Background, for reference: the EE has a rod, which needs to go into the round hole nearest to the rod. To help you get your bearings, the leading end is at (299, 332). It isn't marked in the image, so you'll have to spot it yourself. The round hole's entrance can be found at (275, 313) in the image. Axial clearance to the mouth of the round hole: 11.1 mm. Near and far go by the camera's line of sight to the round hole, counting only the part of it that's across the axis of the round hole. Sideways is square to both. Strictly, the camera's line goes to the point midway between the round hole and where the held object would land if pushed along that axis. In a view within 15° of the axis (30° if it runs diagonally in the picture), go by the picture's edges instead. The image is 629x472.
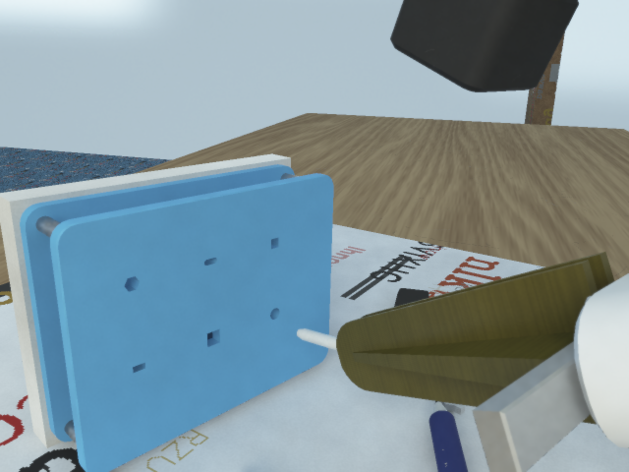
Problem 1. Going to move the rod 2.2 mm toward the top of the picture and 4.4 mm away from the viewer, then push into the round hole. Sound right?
No. That move goes the wrong way. Tilt the rod's rear end 7.9° toward the bottom of the picture, pivoting on its leading end. Shift the rod 2.2 mm toward the top of the picture and 4.4 mm toward the viewer. Then slide it straight in.
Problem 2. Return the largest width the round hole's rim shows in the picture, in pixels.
12
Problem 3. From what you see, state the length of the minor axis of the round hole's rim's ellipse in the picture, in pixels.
8
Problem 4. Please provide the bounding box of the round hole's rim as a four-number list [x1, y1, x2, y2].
[270, 308, 279, 319]
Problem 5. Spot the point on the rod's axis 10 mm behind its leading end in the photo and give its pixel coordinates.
(319, 338)
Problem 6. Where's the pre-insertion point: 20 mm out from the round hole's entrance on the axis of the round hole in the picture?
(312, 332)
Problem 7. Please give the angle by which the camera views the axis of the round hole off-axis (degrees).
47.4
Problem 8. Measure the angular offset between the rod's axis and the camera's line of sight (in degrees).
49.4
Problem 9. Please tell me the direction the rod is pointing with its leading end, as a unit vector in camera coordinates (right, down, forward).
[-0.75, -0.10, 0.66]
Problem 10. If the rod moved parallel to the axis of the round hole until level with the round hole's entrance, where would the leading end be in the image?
(279, 322)
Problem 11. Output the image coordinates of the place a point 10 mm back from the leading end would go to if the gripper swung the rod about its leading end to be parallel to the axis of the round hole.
(318, 342)
